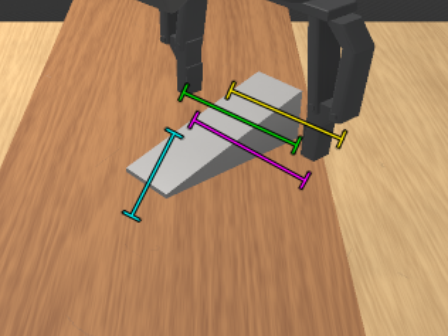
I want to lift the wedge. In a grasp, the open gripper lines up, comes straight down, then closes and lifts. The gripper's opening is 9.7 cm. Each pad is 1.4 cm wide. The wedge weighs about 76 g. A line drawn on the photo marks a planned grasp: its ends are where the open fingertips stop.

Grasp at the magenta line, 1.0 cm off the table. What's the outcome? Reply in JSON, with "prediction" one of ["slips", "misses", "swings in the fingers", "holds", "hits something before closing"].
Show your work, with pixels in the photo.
Open fingertips: [193, 119] and [305, 180]
Way in: clear.
The fingers overlap it by 1.4 cm from their tips.
Width at the pads: 3.8 cm
Once gripped, the pads press on it head-on.
Weight: about 76 g
Center of mass: [233, 130], 0.8 cm horizontally from the middle of where it's gripped
The pads can hold that.
Answer: {"prediction": "holds"}
